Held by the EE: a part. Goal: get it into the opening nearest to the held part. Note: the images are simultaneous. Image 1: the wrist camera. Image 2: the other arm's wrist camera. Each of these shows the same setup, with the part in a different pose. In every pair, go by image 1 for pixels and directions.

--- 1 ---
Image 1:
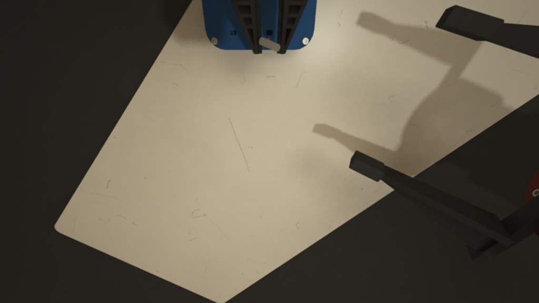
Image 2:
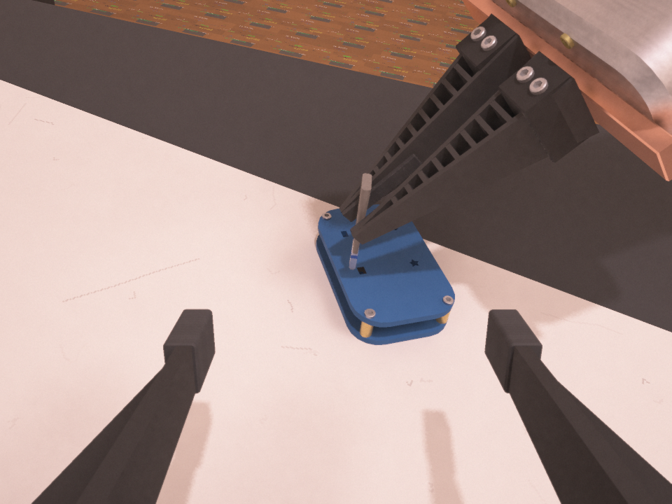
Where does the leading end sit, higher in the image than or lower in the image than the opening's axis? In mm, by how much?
Lower, 5 mm
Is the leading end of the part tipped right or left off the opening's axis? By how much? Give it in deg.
0 degrees

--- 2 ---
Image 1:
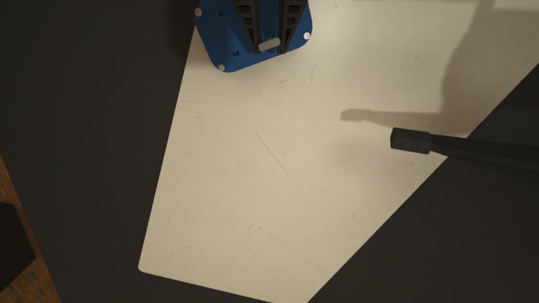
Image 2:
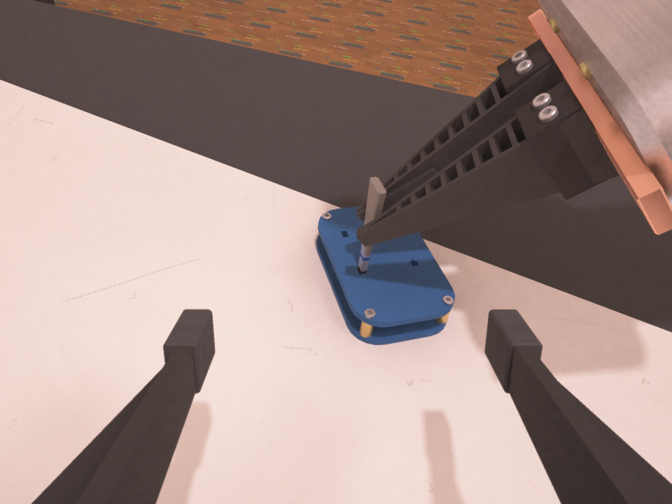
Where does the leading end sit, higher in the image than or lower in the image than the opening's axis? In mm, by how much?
0 mm
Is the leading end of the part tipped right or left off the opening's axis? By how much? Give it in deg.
0 degrees

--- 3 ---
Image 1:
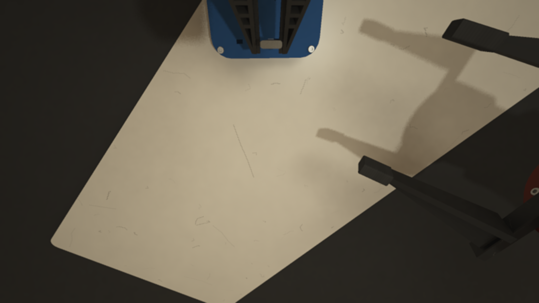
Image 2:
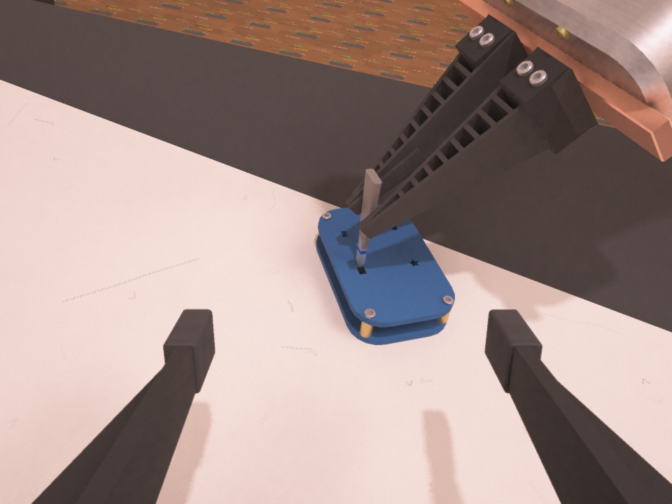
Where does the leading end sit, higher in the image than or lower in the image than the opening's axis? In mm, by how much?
0 mm
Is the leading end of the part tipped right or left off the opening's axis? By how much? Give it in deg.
Right, 3 degrees

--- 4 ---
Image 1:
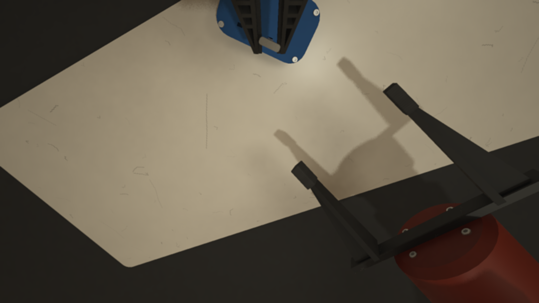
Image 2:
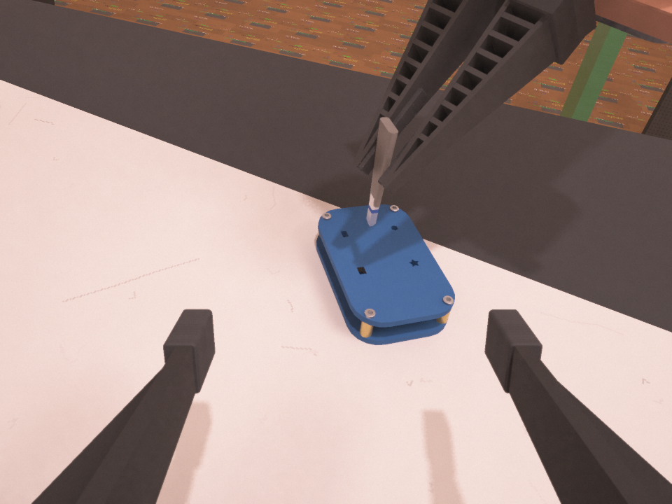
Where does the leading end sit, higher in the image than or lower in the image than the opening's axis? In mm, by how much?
0 mm
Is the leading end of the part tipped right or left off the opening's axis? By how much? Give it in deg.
0 degrees
